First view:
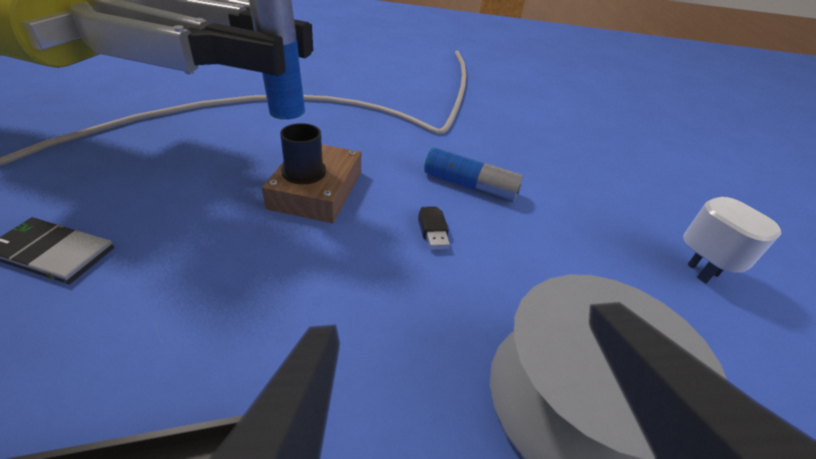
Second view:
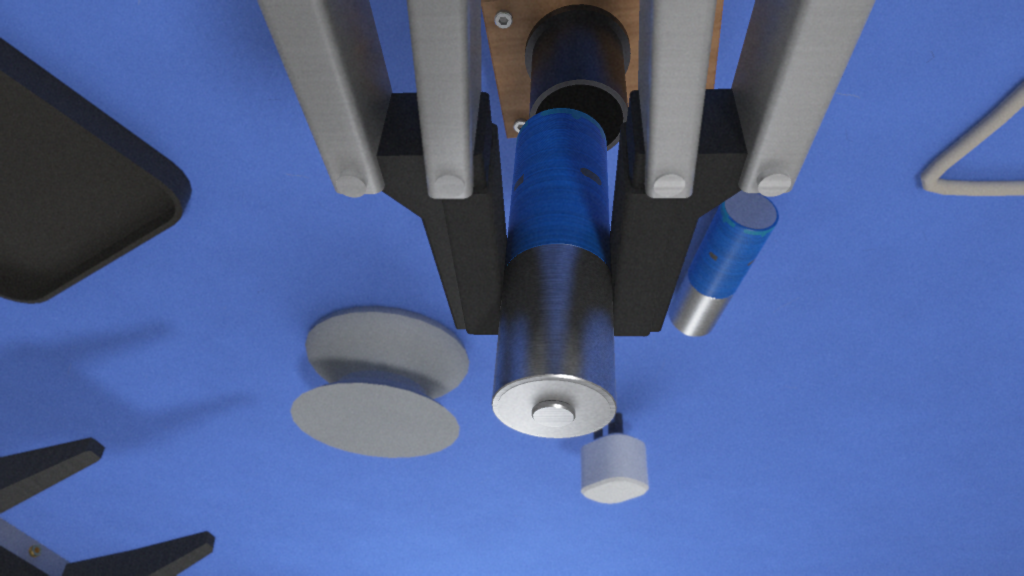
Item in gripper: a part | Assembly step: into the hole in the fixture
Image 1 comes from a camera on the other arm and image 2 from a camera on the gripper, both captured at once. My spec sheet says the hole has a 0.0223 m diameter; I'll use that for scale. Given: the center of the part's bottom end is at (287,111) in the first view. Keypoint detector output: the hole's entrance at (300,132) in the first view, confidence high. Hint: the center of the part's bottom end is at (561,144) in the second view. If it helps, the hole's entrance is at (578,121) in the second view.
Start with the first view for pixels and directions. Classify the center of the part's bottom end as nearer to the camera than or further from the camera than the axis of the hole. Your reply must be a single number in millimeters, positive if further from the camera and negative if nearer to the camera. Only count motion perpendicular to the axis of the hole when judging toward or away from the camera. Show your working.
The first view: leading end at (287,111), hole at (300,132)
The second view: leading end at (561,144), hole at (578,121)
Let g be the gap along the axis, d the offset away from the first view's camera, and s the offset to the right in the first view
s ≈ -6.7 mm
In the first view it looks 12.3 mm out along the axis: 0.88 g + 0.48 d + 0.01 s = 12.3
In the second view it looks -4.2 mm across the axis (right is positive): 0.88 d + 0.48 s = -4.2
Solving: g = 14.7 mm, d = -1.1 mm
Final answer: -1.1
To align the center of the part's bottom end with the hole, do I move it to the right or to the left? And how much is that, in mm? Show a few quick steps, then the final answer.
Leading end at (287,111), hole at (300,132)
Gap along the axis ≈ 14.6 mm
Pushed straight in, it lands at (289,133)
Its miss has a component of 11.1 px to the left
Scale that way ≈ 1.65 px/mm
Offset = 11.1 / 1.65 = 6.7 mm
Final answer: right, 6.7 mm
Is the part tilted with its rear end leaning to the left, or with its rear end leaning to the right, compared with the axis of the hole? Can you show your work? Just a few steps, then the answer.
Leading end at (287,111)
50 mm back along its center line: (273,22)
If it were straight, that would be at (278,22)
The difference has a component of 4.5 px to the left
At about 2.0 px/mm, that's 4.5 / 2.0 = 2.2 mm
Its rear end leans asin(2.2 / 50) = 3° that way, so its leading end points to the right
Final answer: left
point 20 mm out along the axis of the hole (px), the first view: (298,102)
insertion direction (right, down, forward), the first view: [-0.08, 0.75, 0.65]
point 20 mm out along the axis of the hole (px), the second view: (579,177)
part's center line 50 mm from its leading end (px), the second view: (556,315)
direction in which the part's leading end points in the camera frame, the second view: [0.06, -0.77, 0.63]
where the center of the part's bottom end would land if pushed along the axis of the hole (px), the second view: (561,105)
